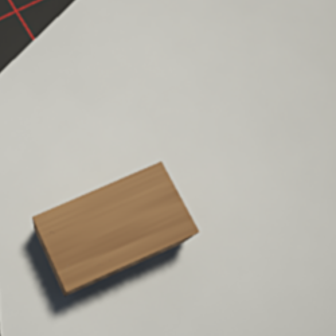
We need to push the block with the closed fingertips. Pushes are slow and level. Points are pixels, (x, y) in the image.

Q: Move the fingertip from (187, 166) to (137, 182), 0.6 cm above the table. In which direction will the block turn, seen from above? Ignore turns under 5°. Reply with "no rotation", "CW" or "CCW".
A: CCW
